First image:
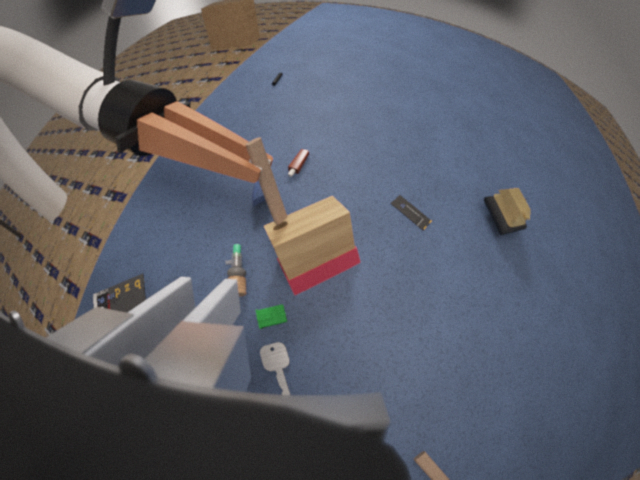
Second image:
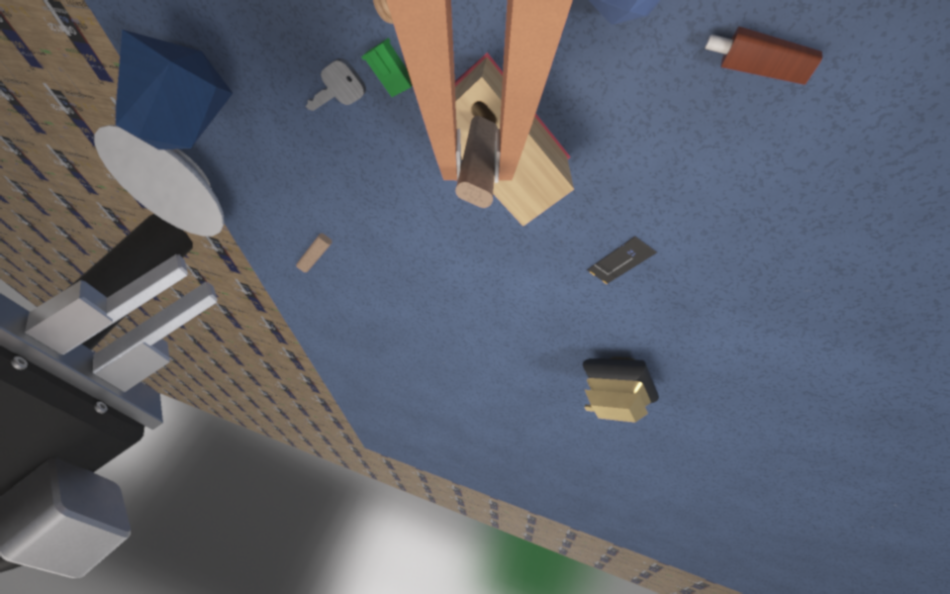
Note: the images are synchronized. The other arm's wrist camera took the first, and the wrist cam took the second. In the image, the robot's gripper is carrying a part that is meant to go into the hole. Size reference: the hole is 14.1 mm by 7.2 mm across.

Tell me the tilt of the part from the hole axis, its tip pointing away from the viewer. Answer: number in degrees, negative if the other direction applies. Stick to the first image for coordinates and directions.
0
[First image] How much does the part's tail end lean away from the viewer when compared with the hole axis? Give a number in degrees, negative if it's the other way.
0
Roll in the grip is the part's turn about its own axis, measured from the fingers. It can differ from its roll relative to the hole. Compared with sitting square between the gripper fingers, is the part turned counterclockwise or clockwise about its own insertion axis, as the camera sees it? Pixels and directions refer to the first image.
Clockwise
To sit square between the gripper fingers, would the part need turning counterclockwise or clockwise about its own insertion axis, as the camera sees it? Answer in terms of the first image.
Counterclockwise
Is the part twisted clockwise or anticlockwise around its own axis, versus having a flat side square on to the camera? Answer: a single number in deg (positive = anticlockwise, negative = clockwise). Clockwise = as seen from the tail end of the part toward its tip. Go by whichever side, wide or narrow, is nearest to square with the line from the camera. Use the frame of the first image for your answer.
+29
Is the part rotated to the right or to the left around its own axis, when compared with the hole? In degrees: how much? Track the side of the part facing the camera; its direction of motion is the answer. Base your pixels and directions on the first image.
right, 23°
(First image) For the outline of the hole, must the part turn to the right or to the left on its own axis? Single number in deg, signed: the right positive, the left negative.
-23
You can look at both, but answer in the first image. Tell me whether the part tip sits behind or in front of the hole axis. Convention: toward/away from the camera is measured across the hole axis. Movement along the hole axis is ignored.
in front
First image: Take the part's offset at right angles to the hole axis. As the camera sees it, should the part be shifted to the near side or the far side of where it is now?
the far side
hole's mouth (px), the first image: (280, 225)
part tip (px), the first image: (281, 219)
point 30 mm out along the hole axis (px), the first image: (269, 198)
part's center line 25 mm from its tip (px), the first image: (272, 196)
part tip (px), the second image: (484, 126)
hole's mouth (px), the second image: (484, 114)
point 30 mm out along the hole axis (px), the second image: (480, 136)
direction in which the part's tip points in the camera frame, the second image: [0.06, -0.60, 0.80]
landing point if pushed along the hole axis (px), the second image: (485, 121)
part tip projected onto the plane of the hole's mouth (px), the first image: (283, 225)
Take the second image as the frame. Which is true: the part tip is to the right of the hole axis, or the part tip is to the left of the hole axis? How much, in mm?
right, 1 mm
